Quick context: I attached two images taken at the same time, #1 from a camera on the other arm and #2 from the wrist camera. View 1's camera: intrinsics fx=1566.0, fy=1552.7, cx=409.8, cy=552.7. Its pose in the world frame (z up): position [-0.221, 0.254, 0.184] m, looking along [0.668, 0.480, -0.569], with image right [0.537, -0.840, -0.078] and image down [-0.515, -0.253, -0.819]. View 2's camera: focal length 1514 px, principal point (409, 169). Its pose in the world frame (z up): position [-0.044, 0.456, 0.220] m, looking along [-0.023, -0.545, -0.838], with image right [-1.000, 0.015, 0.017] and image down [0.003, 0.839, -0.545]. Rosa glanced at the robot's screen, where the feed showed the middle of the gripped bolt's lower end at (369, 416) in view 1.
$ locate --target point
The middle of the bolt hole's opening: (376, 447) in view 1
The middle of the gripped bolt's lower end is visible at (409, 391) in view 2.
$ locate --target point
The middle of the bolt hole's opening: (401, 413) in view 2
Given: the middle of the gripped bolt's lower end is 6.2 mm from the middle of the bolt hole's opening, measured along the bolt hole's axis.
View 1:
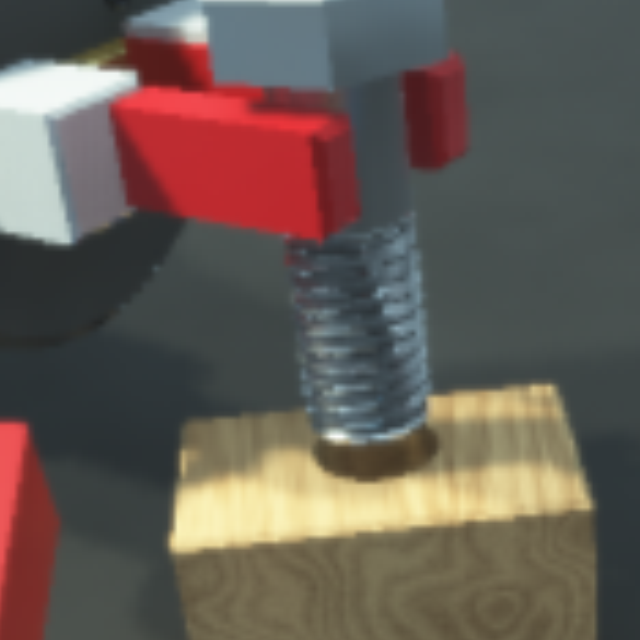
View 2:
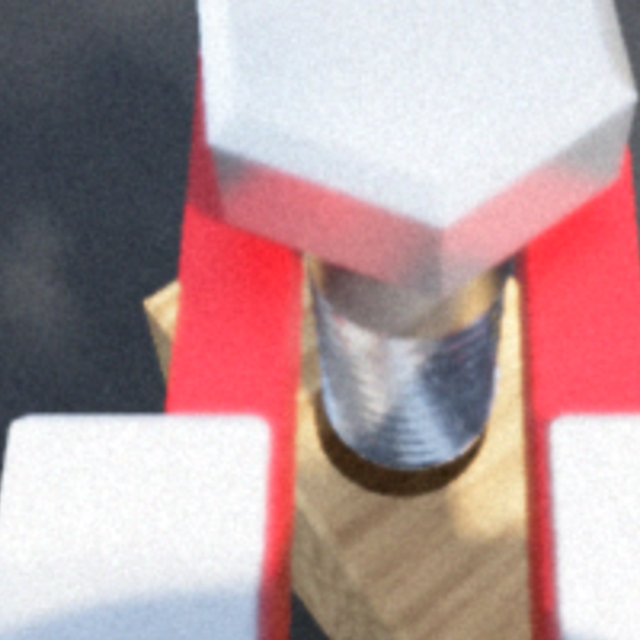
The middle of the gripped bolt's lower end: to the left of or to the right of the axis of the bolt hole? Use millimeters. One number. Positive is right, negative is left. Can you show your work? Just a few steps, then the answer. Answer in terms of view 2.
Tip at (409, 391), bolt hole at (401, 413)
Gap along the axis ≈ 6.2 mm
Pushed straight in, it lands at (408, 413)
Its miss has a component of 7.0 px right
Scale that way ≈ 8.51 px/mm
Offset = 7.0 / 8.51 = 0.8 mm
Answer: 0.8

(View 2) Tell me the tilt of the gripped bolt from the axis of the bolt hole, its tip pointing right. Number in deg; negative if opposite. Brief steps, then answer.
Tip at (409, 391)
50 mm back along its center line: (409, 155)
If it were straight, that would be at (419, 147)
The difference has a component of 9.6 px left
At about 11.6 px/mm, that's 9.6 / 11.6 = 0.8 mm
Its top leans asin(0.8 / 50) = 1° that way, so its tip points right
Answer: 1

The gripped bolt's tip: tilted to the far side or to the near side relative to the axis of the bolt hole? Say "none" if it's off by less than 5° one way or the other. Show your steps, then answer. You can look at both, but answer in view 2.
If it were straight, the gripped bolt would be seen about 25° from end-on
It's seen about 24° from end-on
Its top leans 25 - 24 = 1° to the near side, so its tip points to the far side
Answer: none

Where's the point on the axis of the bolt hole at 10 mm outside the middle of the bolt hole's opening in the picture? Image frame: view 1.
(370, 393)

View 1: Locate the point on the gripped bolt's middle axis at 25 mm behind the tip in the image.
(353, 270)

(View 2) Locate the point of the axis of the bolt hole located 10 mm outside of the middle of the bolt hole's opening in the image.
(402, 377)

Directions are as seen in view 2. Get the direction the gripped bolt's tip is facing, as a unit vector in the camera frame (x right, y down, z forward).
[0.00, 0.53, 0.85]

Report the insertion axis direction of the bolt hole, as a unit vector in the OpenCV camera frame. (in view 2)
[-0.02, 0.54, 0.84]

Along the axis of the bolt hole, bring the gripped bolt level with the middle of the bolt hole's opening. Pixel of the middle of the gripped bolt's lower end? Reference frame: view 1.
(373, 450)
